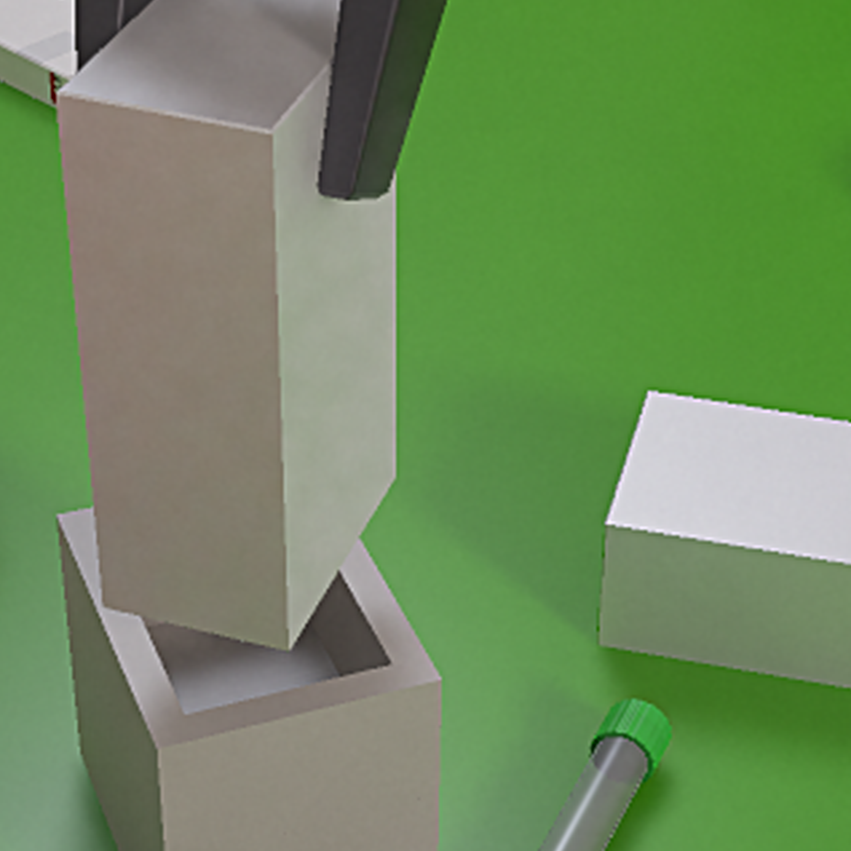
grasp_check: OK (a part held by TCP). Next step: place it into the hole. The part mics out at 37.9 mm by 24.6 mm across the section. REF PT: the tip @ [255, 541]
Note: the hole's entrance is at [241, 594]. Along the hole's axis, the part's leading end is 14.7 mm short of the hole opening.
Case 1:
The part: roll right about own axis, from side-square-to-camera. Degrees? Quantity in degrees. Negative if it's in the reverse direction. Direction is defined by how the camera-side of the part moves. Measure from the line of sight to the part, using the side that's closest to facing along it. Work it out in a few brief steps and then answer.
Across its tip, its midline runs from [166, 521] to [345, 562]
Square to the camera, that would run from [158, 545] to [351, 537]
So it's rolled about 24° left
Answer: -24
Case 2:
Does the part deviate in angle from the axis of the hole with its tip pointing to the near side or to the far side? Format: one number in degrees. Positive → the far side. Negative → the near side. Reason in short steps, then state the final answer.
If it were straight, the part would be seen about 52° from end-on
It's seen about 52° from end-on
Its back end leans 52 - 52 = 0°
Answer: 0
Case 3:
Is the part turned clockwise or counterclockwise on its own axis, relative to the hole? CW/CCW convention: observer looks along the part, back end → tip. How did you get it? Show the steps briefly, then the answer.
Across its tip, its midline runs from [166, 521] to [345, 562]
Matched to the hole, that would run from [161, 562] to [345, 521]
So it's rolled about 40° clockwise
Answer: Clockwise
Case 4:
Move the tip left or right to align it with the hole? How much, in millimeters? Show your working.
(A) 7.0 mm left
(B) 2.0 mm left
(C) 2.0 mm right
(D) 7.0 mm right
Tip at [255, 541], hole at [241, 594]
Gap along the axis ≈ 14.7 mm
Pushed straight in, it lands at [258, 629]
Its miss has a component of 15.0 px right
Scale that way ≈ 7.56 px/mm
Offset = 15.0 / 7.56 = 2.0 mm
Answer: B
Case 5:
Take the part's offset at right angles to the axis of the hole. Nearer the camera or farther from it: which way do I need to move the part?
Farther from it.
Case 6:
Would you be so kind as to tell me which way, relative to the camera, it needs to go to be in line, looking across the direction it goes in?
Away from the camera
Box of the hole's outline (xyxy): [100, 487, 392, 714]
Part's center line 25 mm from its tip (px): [248, 380]
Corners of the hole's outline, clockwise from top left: [100, 527], [292, 487], [392, 664], [184, 714]
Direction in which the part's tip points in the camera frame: [-0.04, 0.80, 0.60]
